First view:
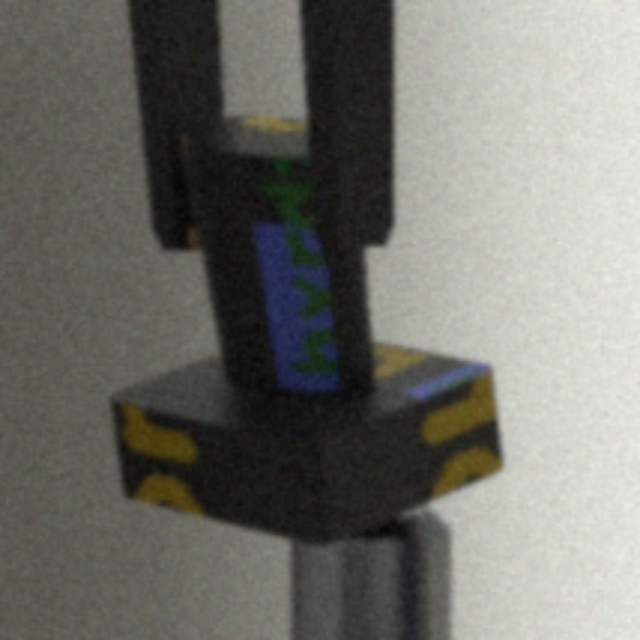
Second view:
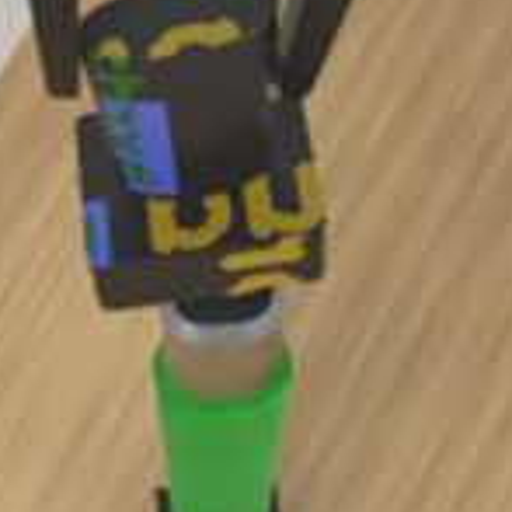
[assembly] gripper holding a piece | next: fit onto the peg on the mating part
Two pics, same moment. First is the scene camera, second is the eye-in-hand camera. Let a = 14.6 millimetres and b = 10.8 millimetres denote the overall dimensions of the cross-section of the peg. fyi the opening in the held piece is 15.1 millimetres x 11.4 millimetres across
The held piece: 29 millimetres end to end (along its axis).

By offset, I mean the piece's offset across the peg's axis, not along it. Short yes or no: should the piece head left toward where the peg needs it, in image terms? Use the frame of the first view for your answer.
No
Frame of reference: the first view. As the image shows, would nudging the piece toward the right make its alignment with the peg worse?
No
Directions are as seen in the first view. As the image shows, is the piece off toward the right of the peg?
No
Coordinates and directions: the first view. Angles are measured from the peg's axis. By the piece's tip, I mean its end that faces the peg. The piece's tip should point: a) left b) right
a
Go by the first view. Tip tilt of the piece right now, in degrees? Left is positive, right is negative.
-6.1°
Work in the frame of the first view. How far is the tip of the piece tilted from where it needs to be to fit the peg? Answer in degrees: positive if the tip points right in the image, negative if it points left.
+6.1°
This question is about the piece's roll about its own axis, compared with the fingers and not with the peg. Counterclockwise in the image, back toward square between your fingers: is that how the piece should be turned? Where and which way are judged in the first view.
No
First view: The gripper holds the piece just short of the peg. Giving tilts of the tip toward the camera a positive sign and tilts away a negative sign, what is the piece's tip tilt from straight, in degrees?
-9.2°
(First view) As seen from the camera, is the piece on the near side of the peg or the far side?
near
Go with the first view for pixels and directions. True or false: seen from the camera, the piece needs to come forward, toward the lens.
False
